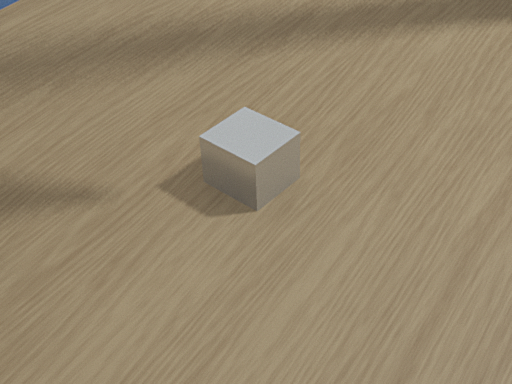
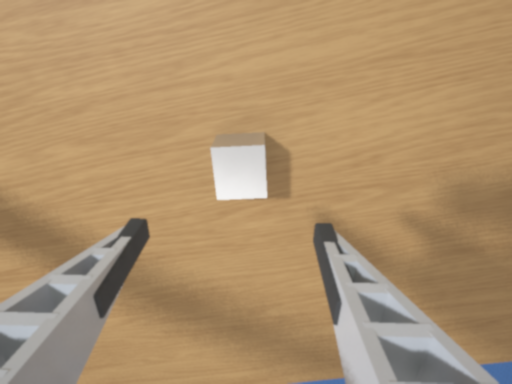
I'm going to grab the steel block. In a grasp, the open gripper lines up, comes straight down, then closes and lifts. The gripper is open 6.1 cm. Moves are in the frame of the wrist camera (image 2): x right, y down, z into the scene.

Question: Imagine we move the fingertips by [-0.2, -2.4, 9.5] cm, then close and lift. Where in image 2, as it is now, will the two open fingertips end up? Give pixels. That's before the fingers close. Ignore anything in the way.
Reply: [194, 176] and [283, 178]

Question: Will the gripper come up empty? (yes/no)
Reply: yes
